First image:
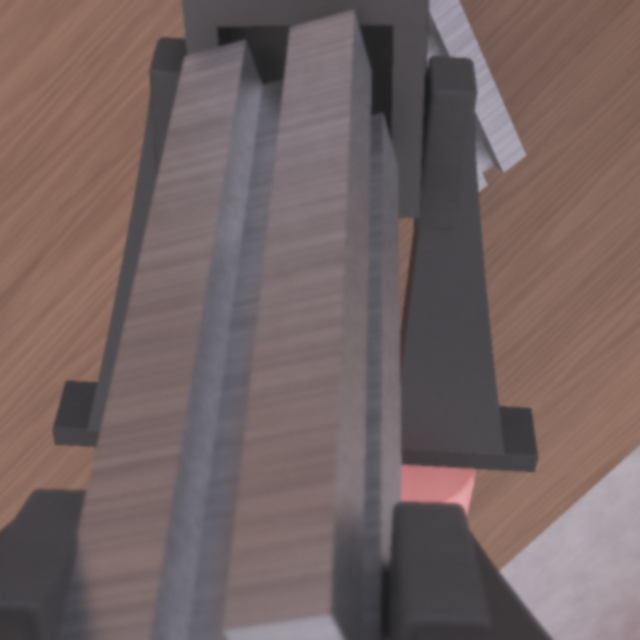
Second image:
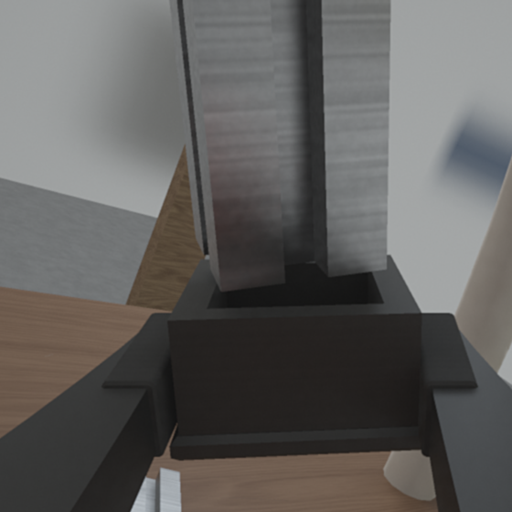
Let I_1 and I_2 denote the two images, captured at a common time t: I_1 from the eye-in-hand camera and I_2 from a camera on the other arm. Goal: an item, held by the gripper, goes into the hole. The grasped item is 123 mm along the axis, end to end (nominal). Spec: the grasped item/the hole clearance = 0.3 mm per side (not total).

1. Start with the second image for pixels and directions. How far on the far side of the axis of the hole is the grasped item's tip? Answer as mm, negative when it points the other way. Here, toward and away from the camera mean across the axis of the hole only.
+2.2
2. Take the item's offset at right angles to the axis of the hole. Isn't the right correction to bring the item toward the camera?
Yes
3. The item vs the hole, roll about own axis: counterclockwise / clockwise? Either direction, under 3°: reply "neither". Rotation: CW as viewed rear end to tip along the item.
counterclockwise
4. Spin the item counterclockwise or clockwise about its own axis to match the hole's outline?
clockwise
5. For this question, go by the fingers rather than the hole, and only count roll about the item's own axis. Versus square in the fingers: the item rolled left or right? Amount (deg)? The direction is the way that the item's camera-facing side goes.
18° right
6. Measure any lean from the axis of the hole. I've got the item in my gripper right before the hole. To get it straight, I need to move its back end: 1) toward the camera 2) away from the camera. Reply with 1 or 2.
2
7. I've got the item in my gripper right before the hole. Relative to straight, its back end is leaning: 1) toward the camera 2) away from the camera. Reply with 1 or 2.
1
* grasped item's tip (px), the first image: (295, 113)
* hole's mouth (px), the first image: (307, 112)
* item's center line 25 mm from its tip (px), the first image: (287, 194)
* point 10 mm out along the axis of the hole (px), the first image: (305, 136)
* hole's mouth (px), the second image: (296, 282)
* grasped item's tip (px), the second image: (285, 252)
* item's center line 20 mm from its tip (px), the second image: (279, 147)
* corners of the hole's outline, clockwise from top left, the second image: (224, 264), (367, 261), (384, 303), (206, 308)
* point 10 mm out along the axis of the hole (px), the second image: (294, 231)
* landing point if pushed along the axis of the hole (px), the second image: (286, 279)
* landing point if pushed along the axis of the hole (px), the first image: (296, 101)
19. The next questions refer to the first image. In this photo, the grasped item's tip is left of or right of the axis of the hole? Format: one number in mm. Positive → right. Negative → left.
-2.2
